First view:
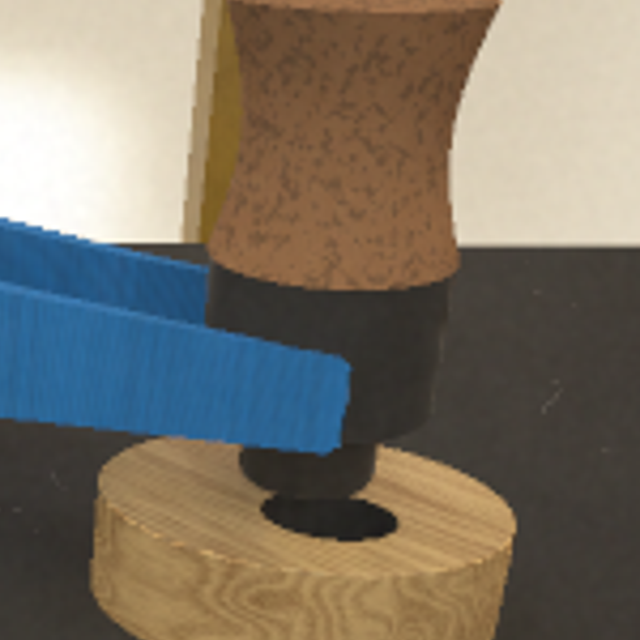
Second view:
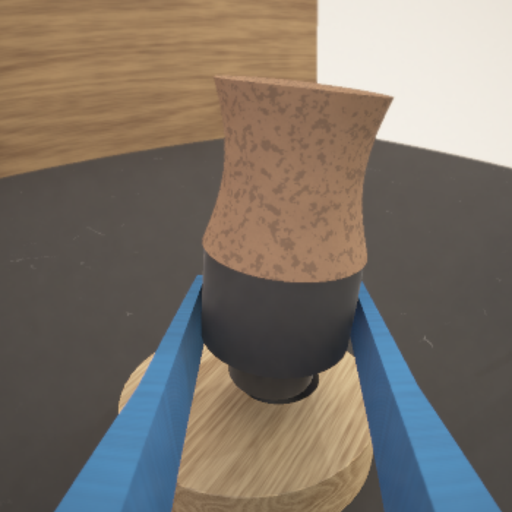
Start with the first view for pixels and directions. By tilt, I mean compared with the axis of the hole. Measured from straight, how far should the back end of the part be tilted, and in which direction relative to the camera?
6°, away from the camera

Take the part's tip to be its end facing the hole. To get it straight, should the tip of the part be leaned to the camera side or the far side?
Lean it 6° to the camera side.

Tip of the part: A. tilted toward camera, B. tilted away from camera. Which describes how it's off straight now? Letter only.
B

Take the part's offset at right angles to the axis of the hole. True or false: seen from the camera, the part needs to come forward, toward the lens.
True

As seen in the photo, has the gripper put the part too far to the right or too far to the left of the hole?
It has put it too far to the left.

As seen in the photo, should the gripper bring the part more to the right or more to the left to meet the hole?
It should bring it more to the right.
